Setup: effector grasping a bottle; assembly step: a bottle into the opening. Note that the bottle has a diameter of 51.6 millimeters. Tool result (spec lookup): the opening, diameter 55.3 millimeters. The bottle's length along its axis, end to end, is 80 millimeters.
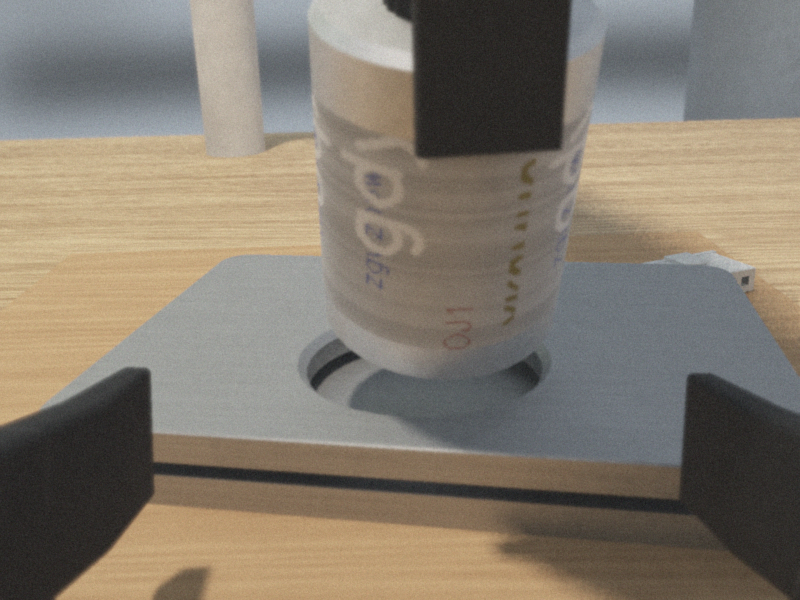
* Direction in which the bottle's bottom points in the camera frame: [-0.01, 0.77, 0.64]
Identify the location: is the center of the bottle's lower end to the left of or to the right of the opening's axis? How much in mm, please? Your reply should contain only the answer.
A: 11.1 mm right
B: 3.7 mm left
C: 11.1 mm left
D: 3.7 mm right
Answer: D
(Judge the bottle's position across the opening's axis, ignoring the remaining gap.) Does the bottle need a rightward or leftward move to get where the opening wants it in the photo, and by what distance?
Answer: Leftward, 3.7 mm
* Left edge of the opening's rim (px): (307, 357)
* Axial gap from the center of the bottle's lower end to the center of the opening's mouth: 13.9 mm
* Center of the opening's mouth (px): (423, 356)
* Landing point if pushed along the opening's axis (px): (439, 360)
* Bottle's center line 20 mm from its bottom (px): (443, 231)
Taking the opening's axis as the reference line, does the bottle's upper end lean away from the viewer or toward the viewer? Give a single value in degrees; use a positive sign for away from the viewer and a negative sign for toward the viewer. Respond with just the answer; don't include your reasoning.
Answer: -19
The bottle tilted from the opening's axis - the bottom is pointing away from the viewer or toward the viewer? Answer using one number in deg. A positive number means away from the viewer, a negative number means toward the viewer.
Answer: 19
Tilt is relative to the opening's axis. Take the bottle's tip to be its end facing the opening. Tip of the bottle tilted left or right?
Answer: Left
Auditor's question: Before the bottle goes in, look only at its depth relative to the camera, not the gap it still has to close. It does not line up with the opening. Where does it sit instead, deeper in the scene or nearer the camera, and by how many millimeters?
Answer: Nearer the camera, 2.6 mm
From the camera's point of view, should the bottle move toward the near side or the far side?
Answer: Toward the far side.
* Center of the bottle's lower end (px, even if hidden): (438, 304)
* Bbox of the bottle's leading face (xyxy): [334, 243, 543, 379]
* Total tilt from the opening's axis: 19°
